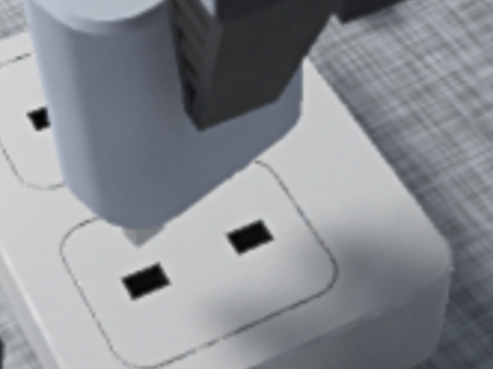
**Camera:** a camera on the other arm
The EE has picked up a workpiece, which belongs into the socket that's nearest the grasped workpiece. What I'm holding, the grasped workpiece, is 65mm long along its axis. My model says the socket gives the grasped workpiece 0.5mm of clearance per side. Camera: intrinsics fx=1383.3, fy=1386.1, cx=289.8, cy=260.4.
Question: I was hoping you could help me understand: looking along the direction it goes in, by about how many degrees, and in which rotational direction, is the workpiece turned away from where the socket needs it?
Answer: 16° counterclockwise

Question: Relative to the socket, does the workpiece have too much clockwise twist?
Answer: No.

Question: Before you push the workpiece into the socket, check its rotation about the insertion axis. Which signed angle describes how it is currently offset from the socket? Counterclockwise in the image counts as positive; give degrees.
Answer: +16°

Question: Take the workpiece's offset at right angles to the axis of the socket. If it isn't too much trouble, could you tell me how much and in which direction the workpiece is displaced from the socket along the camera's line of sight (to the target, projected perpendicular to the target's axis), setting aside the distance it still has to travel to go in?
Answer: 2.5 mm away from the camera

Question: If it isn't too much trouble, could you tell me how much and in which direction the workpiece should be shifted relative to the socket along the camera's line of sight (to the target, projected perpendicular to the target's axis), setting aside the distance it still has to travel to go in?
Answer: 2.5 mm toward the camera

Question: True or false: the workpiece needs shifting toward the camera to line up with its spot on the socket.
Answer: True
